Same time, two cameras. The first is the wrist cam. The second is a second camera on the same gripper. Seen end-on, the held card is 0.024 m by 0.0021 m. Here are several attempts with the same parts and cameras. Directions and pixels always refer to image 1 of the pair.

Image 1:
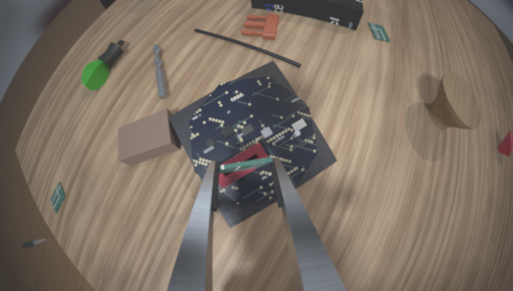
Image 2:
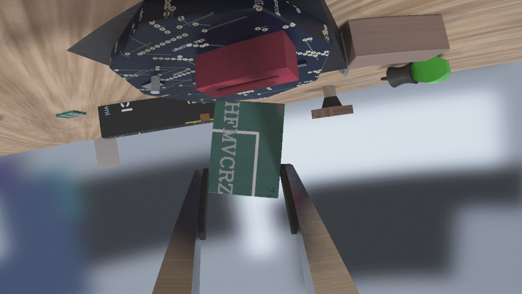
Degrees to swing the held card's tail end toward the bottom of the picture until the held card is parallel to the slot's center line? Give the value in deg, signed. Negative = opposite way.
+4
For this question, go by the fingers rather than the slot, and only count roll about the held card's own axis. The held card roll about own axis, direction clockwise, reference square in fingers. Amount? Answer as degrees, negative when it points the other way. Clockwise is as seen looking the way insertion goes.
-7
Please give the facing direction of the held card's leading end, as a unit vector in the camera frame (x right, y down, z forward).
[-0.19, 0.19, 0.96]

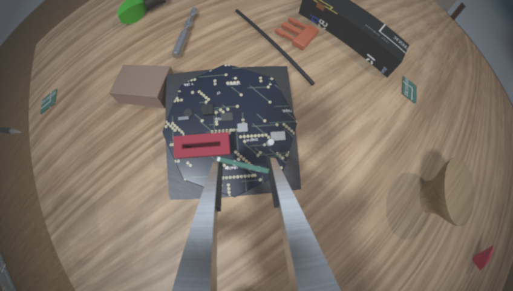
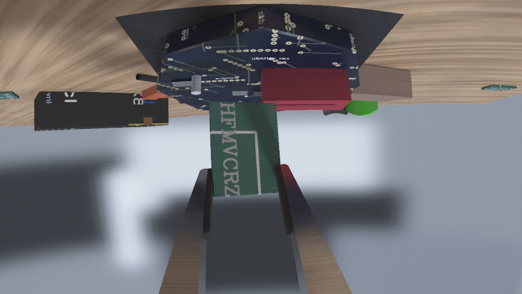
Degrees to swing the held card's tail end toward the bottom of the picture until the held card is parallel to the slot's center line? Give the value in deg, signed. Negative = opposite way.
+1
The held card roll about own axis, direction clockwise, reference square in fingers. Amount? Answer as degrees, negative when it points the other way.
+17
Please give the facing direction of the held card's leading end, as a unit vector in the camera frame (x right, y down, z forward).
[-0.06, 0.12, 0.99]

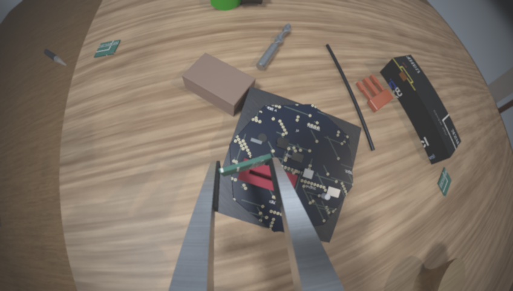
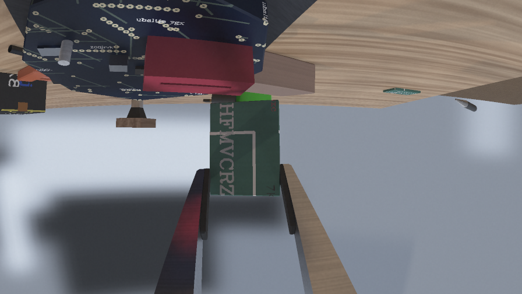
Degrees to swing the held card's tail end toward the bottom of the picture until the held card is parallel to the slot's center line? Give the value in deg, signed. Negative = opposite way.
+4
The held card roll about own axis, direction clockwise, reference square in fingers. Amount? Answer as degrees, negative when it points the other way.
-14
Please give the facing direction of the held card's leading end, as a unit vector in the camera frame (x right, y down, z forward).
[-0.10, 0.20, 0.97]

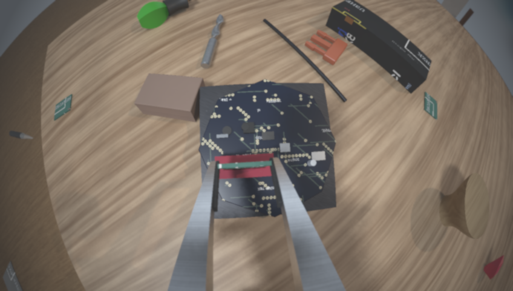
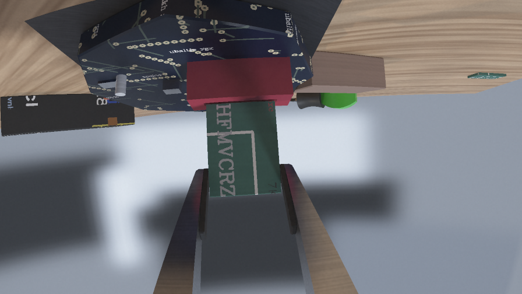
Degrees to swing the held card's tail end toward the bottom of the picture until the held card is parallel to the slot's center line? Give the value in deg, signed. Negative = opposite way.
0
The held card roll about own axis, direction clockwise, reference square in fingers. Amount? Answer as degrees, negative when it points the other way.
0
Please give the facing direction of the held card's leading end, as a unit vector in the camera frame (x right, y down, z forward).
[-0.06, 0.12, 0.99]

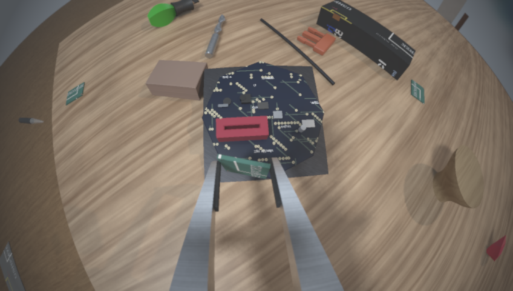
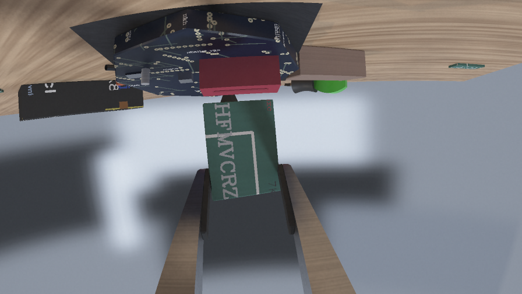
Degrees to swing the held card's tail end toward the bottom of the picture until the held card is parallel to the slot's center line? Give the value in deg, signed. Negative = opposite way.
+7
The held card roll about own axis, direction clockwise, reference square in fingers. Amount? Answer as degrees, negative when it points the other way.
+15
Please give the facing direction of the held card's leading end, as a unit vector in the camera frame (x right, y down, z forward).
[-0.01, 0.30, 0.95]
